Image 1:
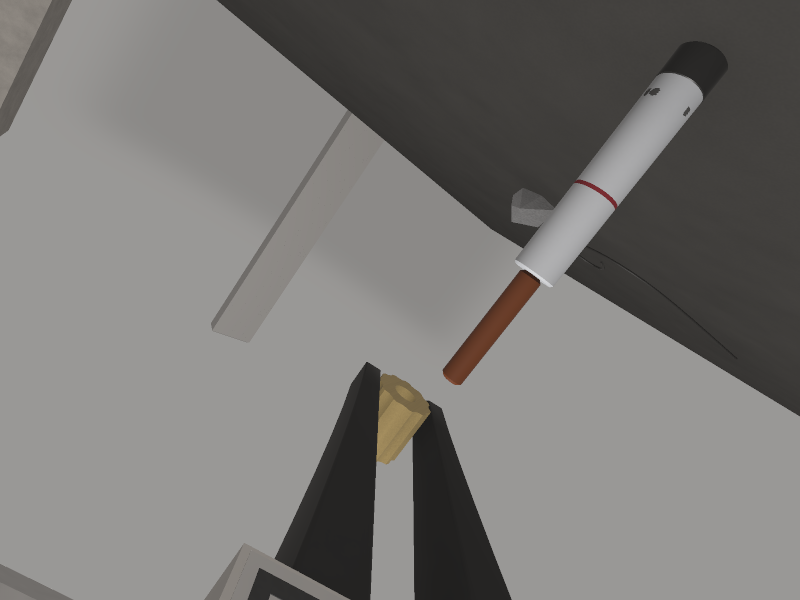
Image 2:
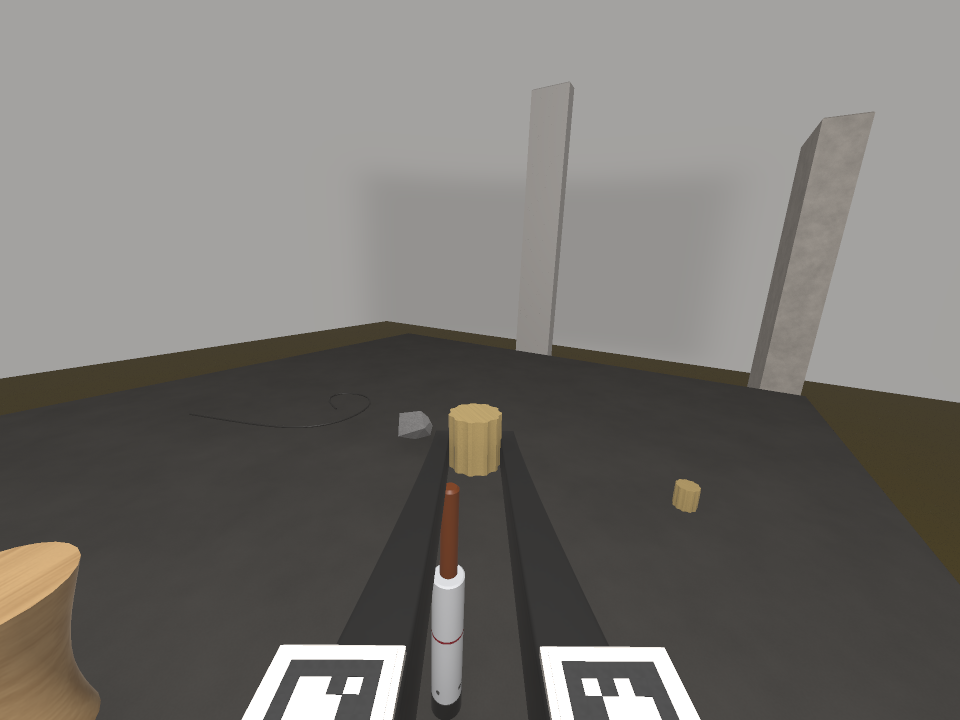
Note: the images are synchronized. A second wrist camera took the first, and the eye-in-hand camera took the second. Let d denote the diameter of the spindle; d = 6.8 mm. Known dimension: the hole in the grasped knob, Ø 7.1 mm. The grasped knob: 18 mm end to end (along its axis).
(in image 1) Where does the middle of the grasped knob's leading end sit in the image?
(405, 393)

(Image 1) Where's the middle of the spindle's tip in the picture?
(450, 379)

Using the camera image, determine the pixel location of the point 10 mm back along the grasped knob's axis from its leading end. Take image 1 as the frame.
(386, 419)

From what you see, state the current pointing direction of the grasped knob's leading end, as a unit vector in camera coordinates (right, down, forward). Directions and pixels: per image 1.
[0.56, -0.81, -0.19]

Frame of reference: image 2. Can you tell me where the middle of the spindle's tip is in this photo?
(450, 486)

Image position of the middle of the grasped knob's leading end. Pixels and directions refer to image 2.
(474, 462)

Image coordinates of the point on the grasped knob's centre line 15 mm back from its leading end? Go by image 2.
(475, 421)

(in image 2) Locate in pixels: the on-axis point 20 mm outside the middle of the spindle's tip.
(451, 434)

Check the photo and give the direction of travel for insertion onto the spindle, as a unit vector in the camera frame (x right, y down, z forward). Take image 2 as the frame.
[-0.03, 0.97, 0.24]

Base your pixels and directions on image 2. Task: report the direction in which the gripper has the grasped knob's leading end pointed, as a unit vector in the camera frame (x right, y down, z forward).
[-0.01, 0.97, 0.23]

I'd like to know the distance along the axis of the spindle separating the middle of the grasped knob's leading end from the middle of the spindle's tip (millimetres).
10.5 mm

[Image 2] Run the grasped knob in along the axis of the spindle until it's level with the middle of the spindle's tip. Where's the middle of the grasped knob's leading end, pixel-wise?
(473, 489)

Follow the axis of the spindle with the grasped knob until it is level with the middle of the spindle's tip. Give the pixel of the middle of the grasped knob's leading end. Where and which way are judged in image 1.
(427, 365)

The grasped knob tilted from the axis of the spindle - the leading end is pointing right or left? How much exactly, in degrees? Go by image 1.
Left, 1°

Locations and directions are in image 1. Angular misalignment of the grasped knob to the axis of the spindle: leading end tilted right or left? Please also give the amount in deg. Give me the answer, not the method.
Left, 1°

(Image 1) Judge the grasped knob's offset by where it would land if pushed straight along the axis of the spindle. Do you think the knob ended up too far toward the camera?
Yes

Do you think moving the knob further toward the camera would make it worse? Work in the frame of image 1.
Yes

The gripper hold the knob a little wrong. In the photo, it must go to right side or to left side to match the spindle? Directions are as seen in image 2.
Left side

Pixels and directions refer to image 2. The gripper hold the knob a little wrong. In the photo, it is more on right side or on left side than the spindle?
Right side
